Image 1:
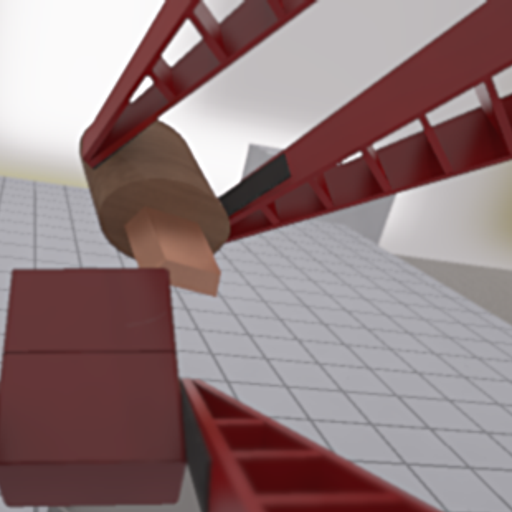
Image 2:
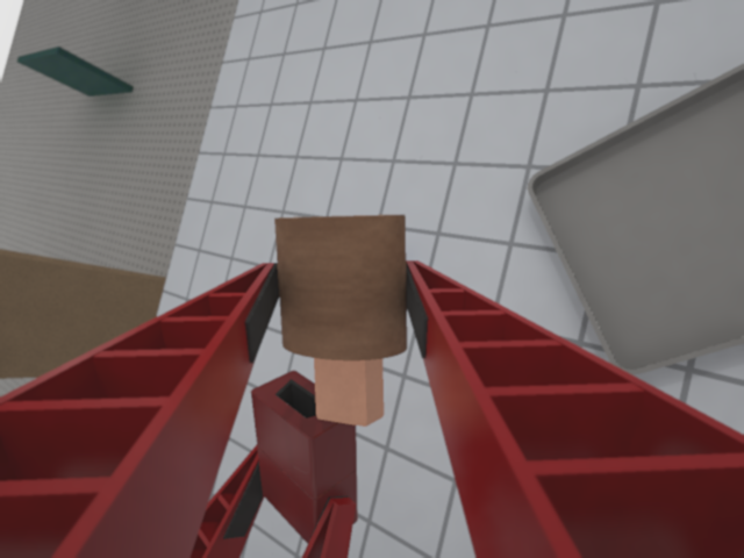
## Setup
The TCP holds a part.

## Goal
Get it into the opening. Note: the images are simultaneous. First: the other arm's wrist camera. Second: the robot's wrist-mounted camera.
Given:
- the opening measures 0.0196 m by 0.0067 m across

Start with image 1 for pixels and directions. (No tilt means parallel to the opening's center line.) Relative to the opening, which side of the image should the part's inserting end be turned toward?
Left

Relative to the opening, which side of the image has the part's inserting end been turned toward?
Right

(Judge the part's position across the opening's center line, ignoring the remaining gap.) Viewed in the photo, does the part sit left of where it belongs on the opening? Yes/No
No

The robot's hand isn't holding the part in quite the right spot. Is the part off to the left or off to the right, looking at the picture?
It's off to the right.

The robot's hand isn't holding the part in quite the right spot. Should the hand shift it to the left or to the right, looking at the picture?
It should shift it to the left.

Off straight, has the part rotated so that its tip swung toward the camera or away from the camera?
Toward the camera

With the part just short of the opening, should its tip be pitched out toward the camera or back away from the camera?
Back away from the camera

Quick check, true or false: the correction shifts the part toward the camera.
True
